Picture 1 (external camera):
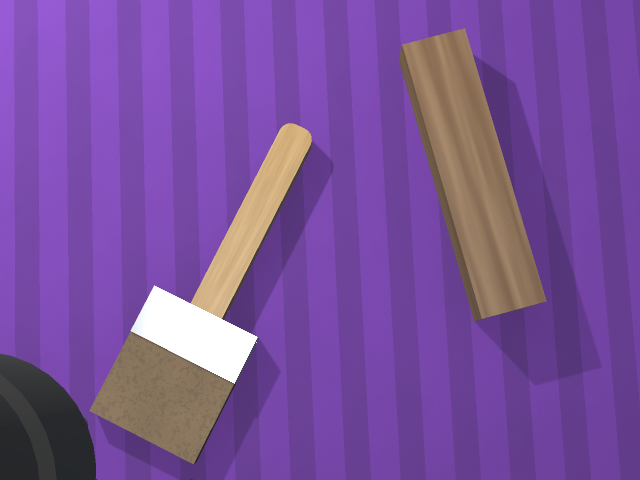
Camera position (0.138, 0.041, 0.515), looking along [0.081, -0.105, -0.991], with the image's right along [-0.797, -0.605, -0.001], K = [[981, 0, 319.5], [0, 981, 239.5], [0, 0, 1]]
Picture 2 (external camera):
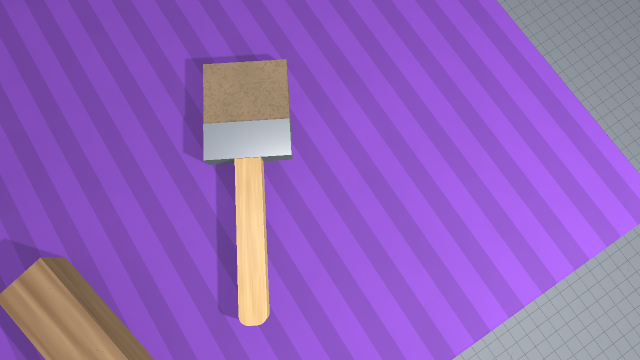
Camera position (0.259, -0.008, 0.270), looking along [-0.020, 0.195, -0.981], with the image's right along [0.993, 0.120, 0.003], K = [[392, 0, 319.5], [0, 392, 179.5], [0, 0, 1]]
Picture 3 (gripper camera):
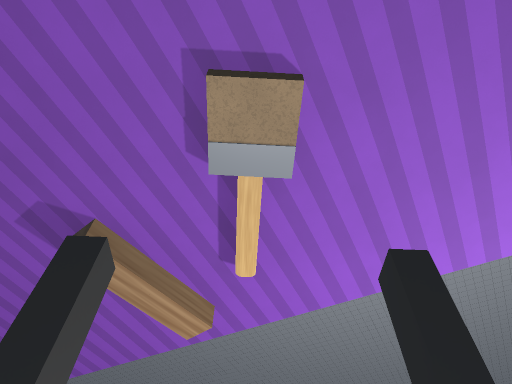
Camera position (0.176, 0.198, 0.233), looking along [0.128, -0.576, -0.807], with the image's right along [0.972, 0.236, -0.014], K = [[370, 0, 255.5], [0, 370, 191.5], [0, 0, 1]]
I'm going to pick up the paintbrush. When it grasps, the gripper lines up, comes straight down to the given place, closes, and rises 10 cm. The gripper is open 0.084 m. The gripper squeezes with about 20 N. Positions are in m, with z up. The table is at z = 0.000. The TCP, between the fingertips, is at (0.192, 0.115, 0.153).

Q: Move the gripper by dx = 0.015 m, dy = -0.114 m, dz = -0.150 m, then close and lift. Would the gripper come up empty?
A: No.
